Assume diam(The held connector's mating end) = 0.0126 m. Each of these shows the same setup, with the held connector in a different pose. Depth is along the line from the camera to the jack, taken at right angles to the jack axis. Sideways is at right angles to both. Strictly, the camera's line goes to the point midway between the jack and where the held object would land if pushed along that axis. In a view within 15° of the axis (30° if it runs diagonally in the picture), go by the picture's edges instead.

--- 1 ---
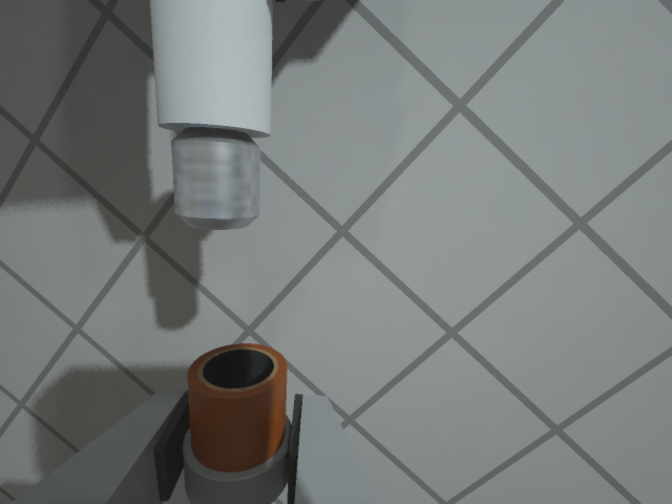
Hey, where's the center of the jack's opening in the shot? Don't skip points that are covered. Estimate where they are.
[239, 367]

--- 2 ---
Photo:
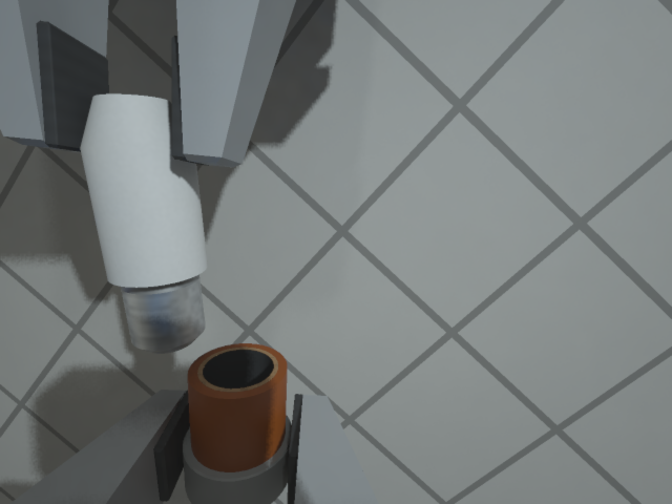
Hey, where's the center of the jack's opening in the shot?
[239, 367]

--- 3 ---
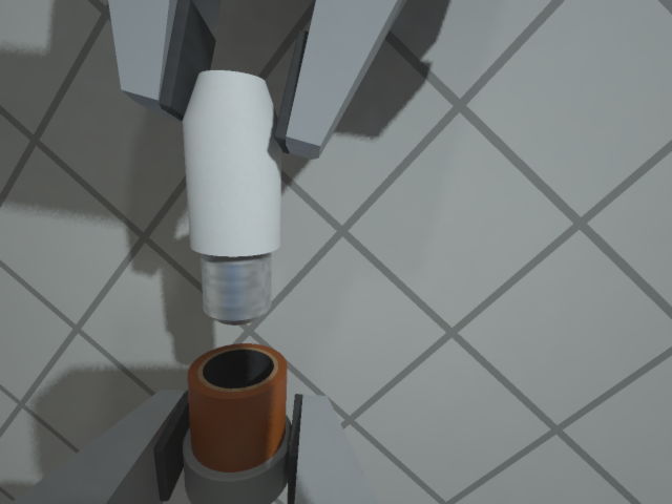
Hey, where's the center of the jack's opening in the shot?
[239, 367]

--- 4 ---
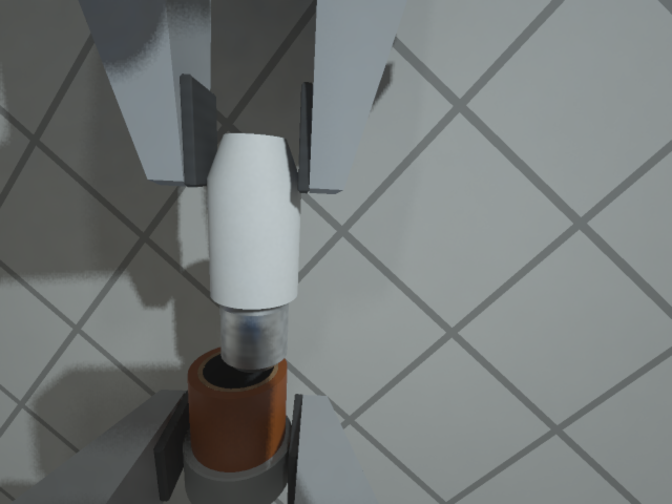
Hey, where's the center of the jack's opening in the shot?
[239, 367]

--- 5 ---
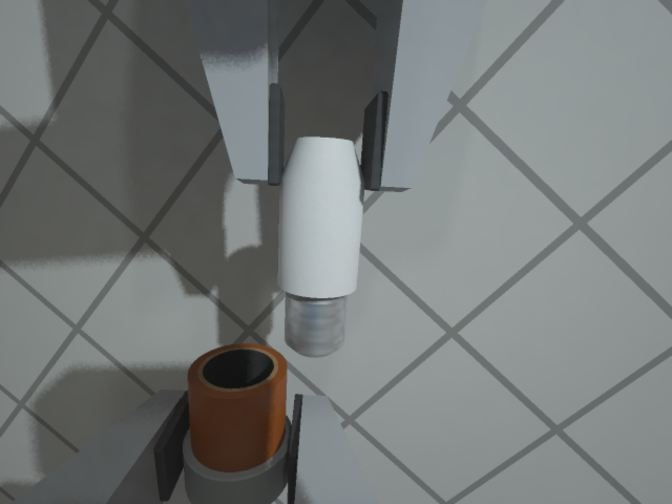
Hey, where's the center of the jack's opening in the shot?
[239, 367]

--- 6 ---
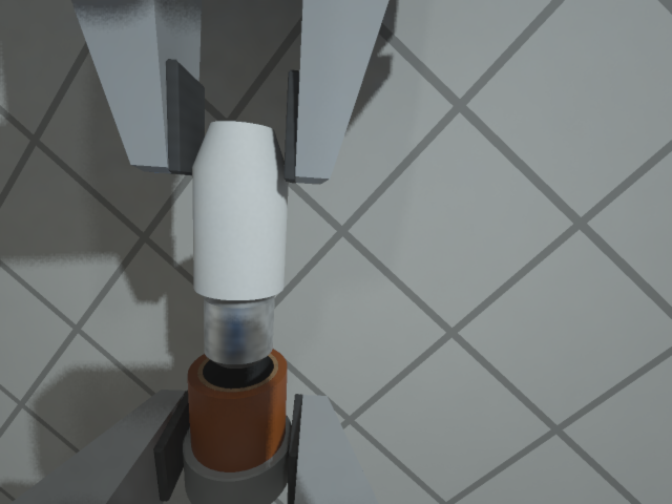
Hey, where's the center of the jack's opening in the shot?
[239, 367]

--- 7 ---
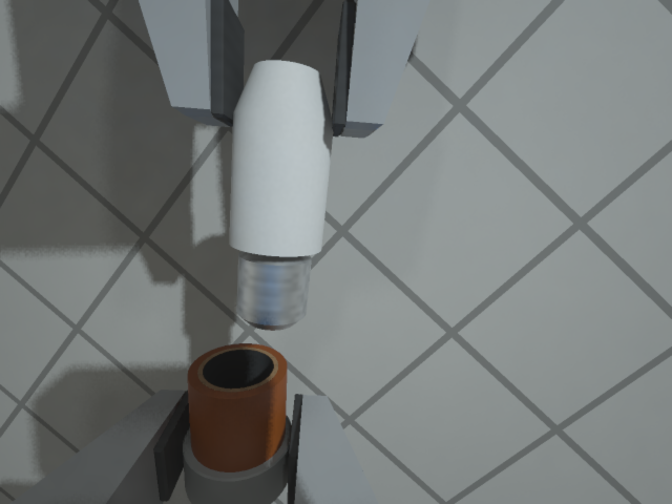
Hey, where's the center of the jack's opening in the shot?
[239, 367]

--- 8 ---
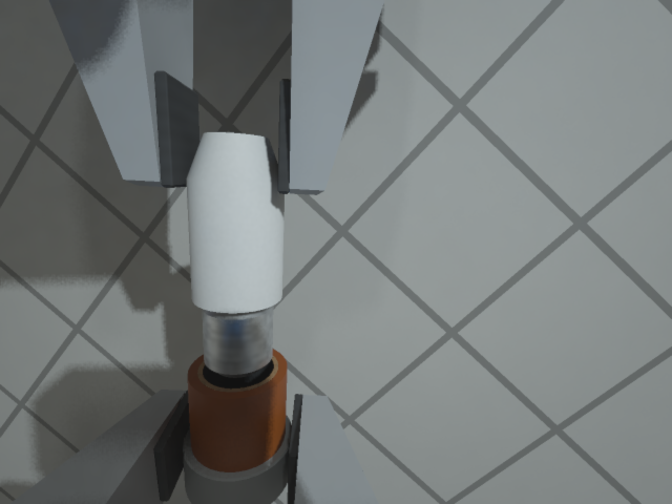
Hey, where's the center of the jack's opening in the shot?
[239, 367]
